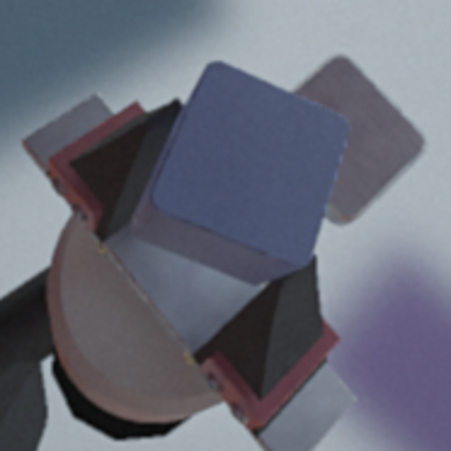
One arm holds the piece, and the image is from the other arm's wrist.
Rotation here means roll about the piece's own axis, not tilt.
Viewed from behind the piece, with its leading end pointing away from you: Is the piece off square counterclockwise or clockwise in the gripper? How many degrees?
29 degrees clockwise
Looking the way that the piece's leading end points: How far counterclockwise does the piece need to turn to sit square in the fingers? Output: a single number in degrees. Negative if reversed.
29
